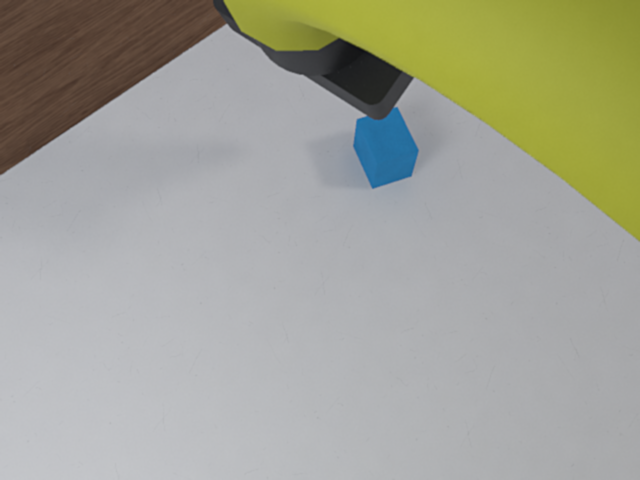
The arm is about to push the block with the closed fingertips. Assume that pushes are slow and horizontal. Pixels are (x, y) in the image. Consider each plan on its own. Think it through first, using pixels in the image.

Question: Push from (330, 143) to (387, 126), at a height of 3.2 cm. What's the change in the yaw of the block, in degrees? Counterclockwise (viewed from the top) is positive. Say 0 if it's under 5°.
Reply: Center of mass: (384, 148)
Looking along the push, its line passes 1.2 cm left of the center of mass.
Pushing on the left turns it clockwise.
Answer: -38

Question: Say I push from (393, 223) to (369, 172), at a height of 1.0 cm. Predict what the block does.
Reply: Center of mass: (384, 148)
Looking along the push, its line passes 1.6 cm left of the center of mass.
Pushing on the left turns it clockwise.
Answer: It slides, and turns clockwise by about 20° (seen from above).

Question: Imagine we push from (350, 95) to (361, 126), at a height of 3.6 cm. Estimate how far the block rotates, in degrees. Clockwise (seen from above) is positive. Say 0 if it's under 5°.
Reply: Center of mass: (384, 148)
Looking along the push, its line passes 1.6 cm right of the center of mass.
Pushing on the right turns it counterclockwise.
Answer: -20
